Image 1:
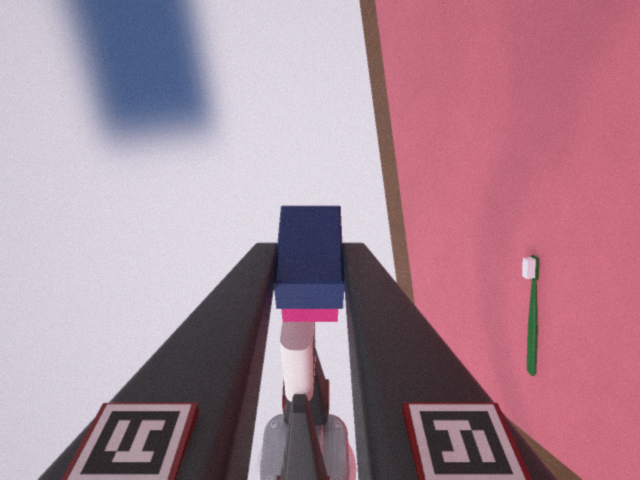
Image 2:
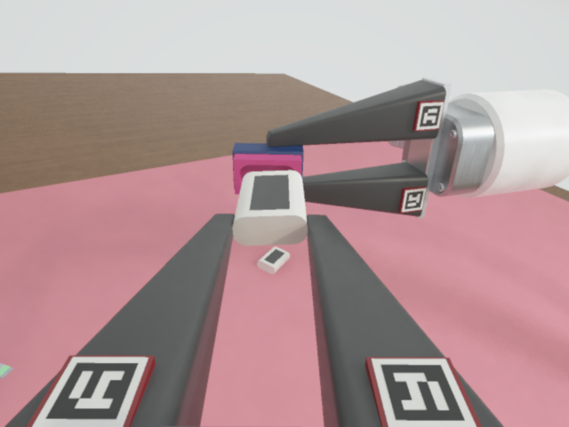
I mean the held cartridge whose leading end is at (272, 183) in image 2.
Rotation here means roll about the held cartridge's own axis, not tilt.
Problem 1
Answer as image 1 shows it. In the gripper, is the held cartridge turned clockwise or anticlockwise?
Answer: Clockwise
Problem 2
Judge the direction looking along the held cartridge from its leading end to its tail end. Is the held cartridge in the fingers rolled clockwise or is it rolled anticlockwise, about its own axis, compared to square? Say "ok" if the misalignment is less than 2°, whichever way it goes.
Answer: Clockwise
